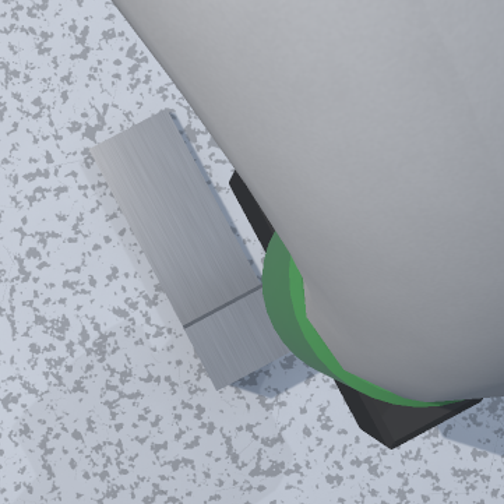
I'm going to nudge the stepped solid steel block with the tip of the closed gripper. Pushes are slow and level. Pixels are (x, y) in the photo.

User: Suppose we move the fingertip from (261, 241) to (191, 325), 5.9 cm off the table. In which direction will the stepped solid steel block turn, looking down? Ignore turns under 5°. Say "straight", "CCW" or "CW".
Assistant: straight
